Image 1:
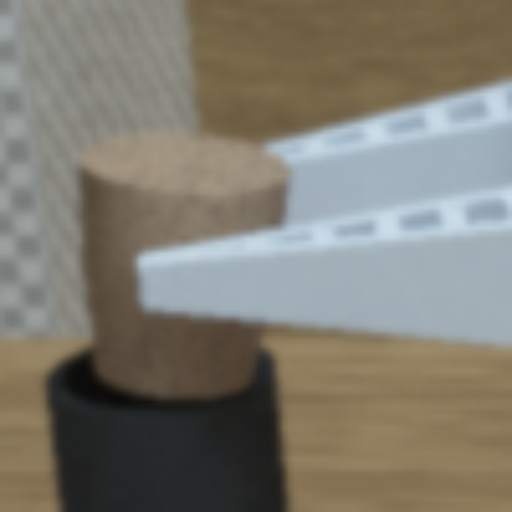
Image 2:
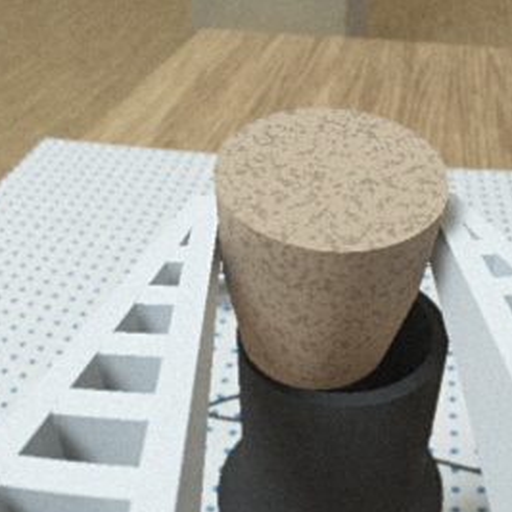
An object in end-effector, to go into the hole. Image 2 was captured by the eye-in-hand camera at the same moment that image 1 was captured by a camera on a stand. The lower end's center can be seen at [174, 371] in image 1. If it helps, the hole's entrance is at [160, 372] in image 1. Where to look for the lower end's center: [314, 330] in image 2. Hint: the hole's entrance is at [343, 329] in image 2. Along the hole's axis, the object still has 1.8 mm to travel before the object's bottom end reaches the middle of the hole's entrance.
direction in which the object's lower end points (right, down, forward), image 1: [-0.08, 0.92, 0.37]
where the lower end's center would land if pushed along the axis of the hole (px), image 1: [175, 383]
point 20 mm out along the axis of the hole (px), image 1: [147, 243]
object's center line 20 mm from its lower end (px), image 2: [325, 236]
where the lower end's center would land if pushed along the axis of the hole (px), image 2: [314, 339]

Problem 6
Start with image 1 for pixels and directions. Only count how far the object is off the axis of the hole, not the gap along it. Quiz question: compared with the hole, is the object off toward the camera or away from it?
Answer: Toward it

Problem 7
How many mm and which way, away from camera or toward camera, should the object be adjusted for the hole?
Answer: 5 mm away from the camera.
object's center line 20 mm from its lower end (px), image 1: [181, 239]

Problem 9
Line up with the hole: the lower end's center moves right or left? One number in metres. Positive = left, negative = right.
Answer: 0.002

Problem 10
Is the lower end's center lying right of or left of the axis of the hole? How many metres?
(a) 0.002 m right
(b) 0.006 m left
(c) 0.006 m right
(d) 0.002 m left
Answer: a

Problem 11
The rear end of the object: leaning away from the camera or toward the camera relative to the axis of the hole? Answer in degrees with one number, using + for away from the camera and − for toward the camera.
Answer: 2
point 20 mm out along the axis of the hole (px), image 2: [349, 225]

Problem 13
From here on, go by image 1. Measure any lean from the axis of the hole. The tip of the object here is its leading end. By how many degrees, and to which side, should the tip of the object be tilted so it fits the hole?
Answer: 8° to the right
